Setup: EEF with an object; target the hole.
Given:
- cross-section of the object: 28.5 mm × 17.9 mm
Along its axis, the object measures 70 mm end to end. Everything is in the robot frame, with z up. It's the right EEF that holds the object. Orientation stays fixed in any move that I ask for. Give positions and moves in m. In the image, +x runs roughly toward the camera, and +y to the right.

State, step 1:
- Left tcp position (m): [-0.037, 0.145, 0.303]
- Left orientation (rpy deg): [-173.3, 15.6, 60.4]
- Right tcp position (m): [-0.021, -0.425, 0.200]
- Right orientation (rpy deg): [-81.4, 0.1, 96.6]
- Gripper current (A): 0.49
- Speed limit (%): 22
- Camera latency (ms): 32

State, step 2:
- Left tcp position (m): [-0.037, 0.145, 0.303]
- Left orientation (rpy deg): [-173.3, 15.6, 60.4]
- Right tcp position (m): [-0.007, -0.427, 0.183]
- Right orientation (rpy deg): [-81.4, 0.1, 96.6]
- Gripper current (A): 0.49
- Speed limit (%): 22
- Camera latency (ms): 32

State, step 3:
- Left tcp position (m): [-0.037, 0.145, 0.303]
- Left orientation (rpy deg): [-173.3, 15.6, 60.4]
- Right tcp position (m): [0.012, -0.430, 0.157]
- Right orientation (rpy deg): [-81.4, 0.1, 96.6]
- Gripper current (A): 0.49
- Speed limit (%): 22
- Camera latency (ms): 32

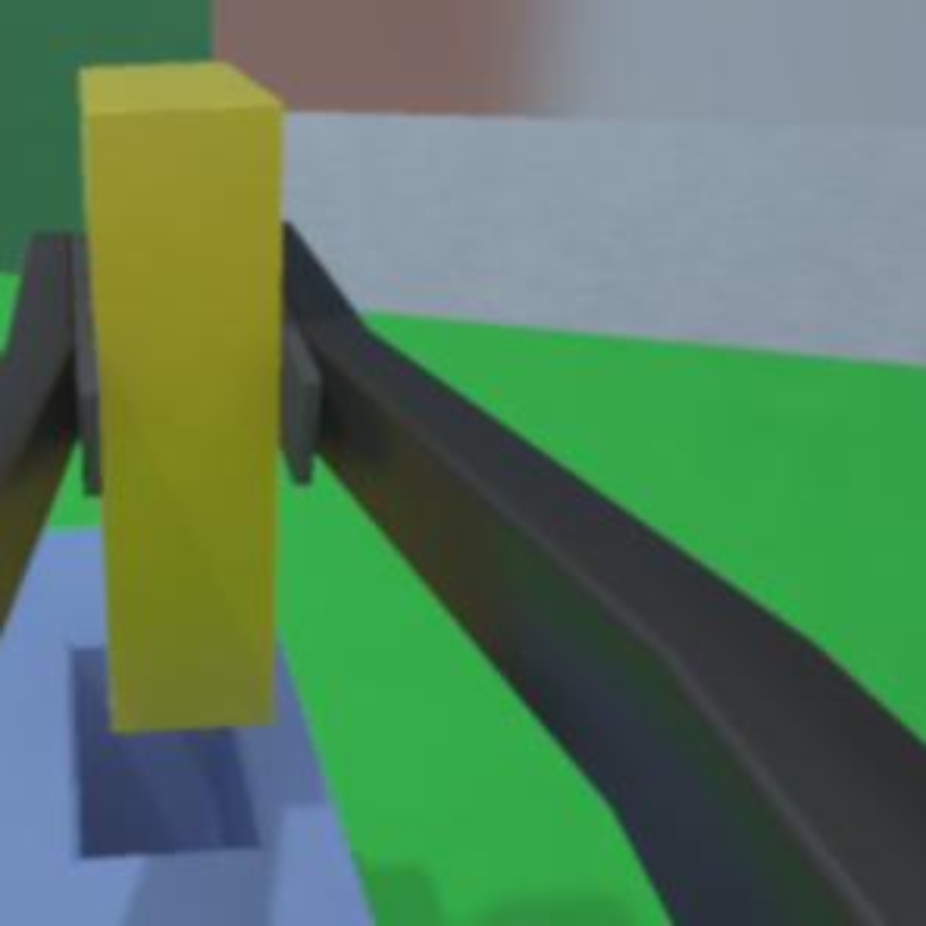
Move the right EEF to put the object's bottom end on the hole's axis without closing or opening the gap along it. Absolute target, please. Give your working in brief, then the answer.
Now at [0.012, -0.430, 0.157]
Move by [0.006, -0.003, 0.000]
x: 0.012 + 0.006 = 0.018
y: -0.430 - 0.003 = -0.433
z: 0.157 + 0.000 = 0.157
So: [0.018, -0.433, 0.157]
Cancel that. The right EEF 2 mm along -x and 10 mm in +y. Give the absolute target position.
[0.010, -0.420, 0.157]
